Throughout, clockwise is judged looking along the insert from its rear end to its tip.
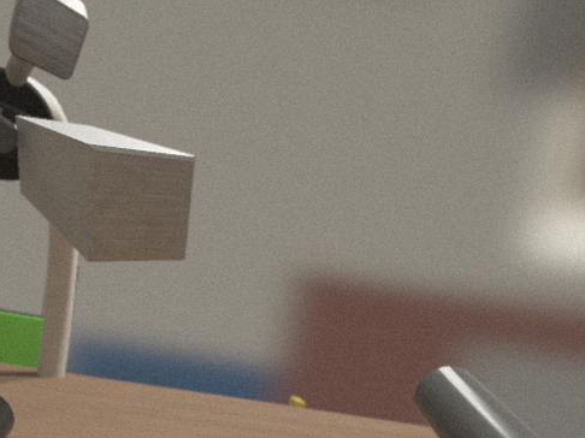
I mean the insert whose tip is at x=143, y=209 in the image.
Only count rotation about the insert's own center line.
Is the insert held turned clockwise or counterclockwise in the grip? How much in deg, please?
Clockwise, 17 degrees
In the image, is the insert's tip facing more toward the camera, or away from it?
Toward
